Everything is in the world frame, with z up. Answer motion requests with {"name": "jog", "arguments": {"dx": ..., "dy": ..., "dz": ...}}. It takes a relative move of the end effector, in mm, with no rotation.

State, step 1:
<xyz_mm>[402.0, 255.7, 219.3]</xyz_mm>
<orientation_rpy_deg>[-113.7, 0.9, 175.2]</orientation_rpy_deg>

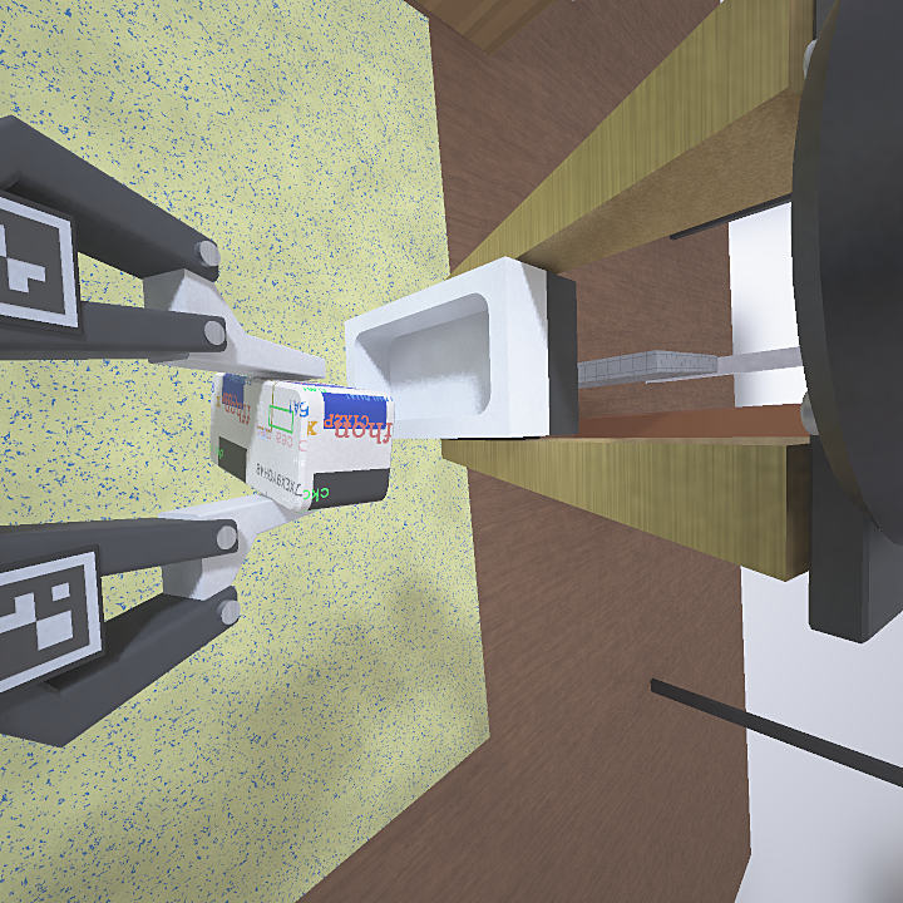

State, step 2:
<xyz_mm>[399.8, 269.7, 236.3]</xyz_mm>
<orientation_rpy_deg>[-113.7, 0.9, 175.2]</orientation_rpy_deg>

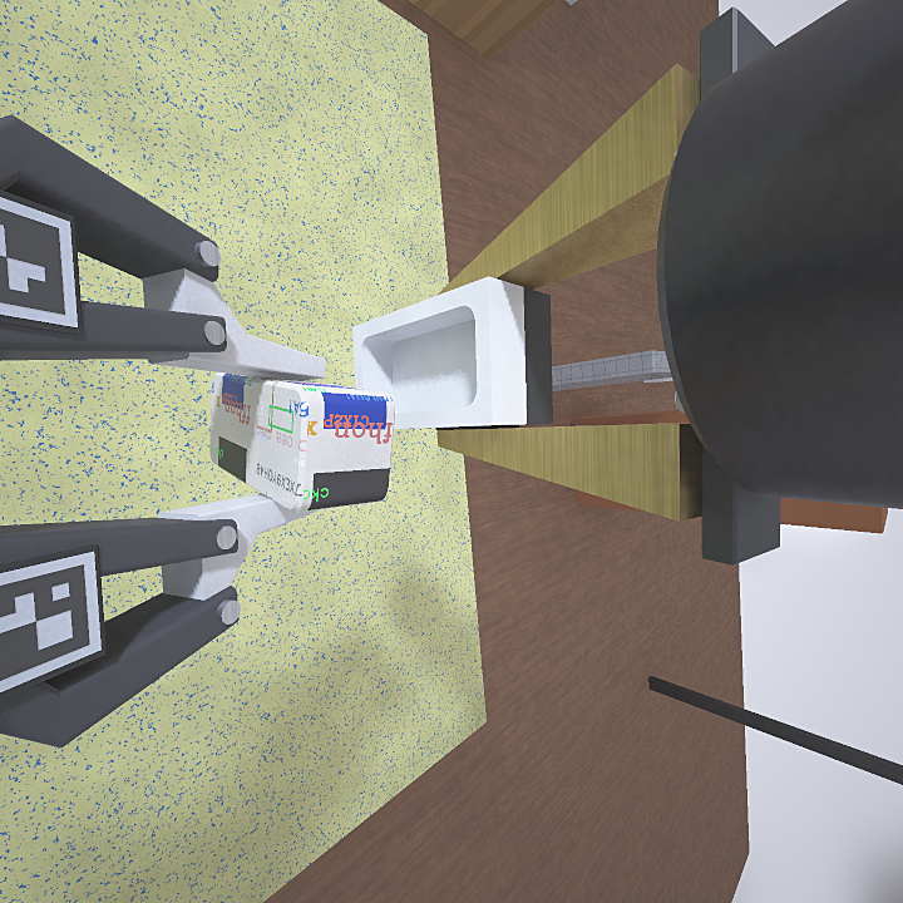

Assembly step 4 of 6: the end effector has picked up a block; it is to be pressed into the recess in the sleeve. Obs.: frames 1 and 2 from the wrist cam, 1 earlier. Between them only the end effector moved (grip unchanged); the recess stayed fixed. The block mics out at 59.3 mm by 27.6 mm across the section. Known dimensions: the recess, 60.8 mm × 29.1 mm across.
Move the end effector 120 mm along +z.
{"name": "jog", "arguments": {"dx": 0.0, "dy": 0.0, "dz": 120.0}}

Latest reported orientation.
[-113.7, 0.9, 175.2]
